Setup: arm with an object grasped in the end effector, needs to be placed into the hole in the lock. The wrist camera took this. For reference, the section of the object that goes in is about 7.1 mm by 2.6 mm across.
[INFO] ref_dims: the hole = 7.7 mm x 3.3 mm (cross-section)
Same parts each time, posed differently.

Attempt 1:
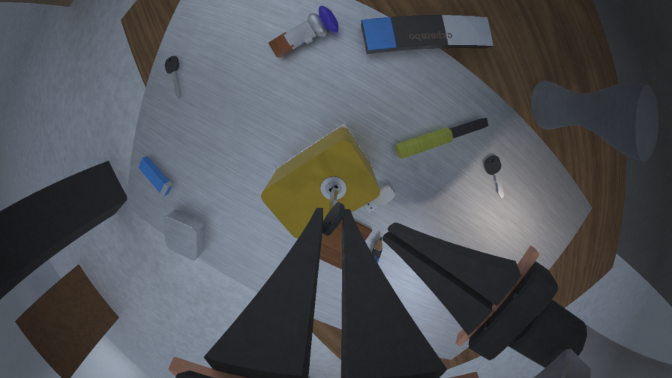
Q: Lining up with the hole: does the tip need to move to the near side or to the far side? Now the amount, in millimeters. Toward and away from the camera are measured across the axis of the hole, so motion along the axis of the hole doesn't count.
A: Far side, 1 mm
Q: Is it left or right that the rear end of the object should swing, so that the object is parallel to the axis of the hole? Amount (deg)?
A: 0°
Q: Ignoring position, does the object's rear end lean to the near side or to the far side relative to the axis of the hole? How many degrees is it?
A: 0°
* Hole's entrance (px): (333, 188)

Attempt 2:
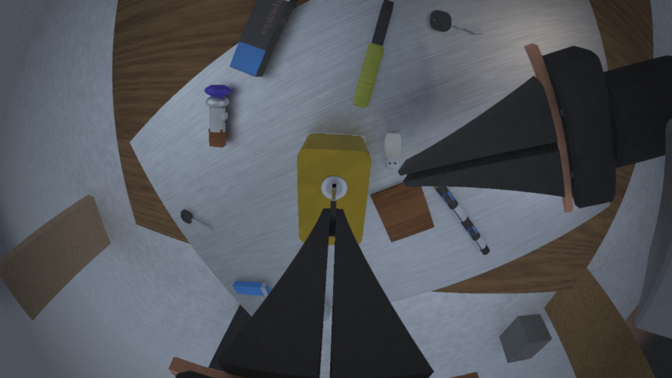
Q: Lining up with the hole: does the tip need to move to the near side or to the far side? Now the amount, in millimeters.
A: 0 mm
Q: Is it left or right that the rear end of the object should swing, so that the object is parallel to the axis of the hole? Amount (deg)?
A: 0°
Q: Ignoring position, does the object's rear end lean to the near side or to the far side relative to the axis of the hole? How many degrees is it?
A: 0°
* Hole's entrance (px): (334, 188)

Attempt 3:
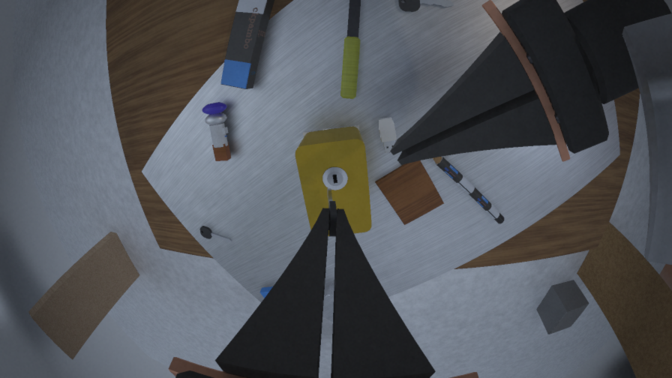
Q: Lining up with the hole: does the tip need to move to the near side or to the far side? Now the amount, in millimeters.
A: Near side, 4 mm
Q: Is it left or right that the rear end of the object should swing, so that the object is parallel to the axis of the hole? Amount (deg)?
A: Left, 5°
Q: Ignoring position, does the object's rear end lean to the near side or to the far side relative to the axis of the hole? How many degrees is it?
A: Near side, 1°
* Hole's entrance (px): (335, 178)
